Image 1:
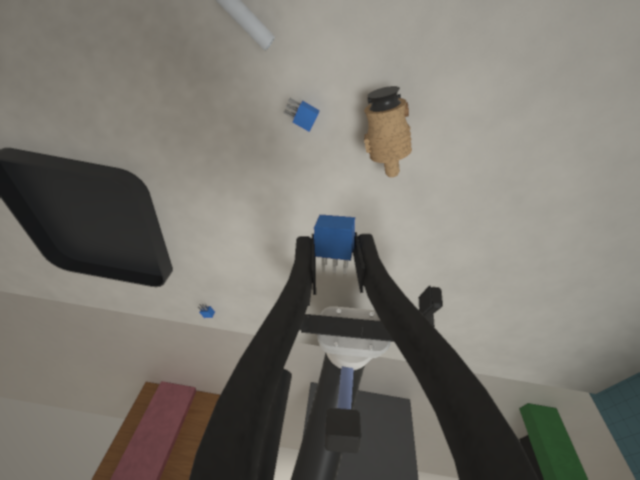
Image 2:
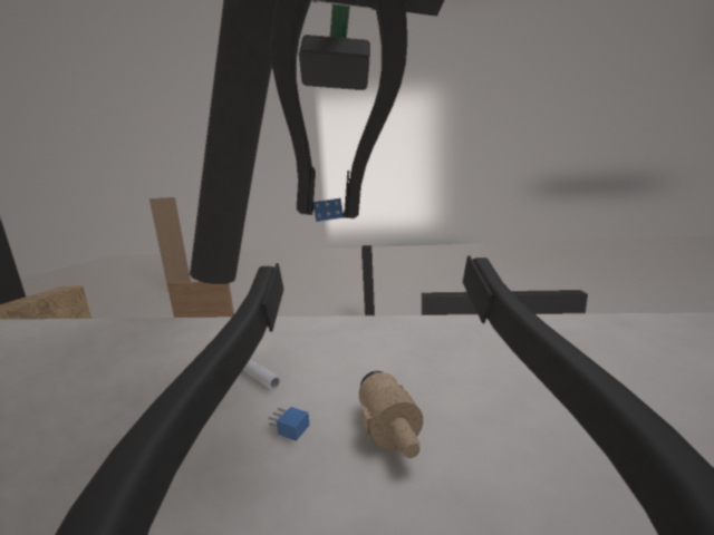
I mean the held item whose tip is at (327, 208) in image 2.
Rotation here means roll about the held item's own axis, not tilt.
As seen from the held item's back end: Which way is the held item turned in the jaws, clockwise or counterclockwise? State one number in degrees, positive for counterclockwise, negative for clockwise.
-13
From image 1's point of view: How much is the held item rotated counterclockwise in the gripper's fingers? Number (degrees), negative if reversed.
-13
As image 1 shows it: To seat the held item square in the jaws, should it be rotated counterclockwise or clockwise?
Counterclockwise
